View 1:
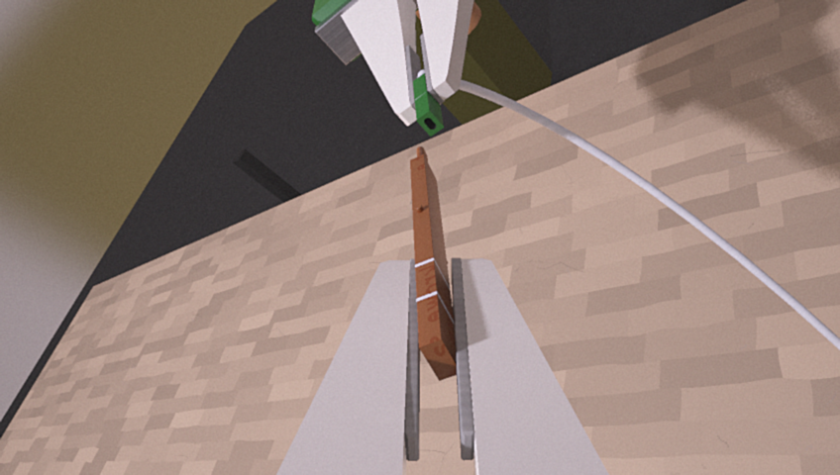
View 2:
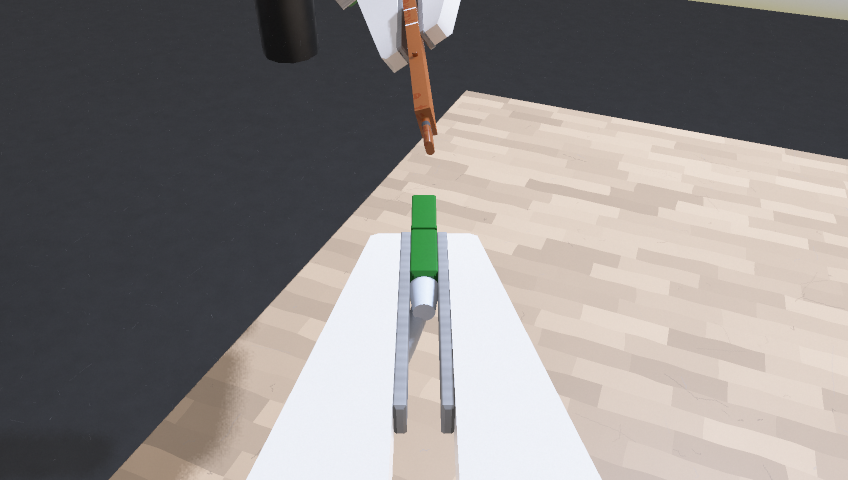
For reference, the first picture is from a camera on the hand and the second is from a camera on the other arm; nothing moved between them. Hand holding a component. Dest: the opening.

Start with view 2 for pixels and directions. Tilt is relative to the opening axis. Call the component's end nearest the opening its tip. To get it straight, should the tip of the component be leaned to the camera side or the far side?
Lean it 7° to the camera side.

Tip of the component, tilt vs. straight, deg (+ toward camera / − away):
-7°

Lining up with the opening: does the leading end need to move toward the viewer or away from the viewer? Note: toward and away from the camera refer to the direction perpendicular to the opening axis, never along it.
Away

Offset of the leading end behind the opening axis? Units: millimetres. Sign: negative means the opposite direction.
-4

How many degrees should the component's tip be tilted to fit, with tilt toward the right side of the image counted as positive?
-4°

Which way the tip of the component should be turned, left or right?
It should be turned to the left.

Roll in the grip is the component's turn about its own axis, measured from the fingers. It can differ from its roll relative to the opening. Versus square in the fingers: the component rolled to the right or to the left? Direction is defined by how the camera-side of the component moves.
Right

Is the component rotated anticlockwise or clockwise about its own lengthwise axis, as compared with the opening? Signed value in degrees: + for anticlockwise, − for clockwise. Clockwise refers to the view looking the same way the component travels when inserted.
-14
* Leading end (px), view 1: (421, 152)
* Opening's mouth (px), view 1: (430, 123)
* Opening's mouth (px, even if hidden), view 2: (424, 209)
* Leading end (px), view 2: (429, 148)
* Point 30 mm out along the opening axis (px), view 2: (424, 139)
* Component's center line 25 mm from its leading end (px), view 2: (421, 89)
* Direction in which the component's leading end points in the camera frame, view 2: [0.07, 0.69, -0.72]
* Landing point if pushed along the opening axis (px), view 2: (430, 193)
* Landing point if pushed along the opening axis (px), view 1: (418, 116)
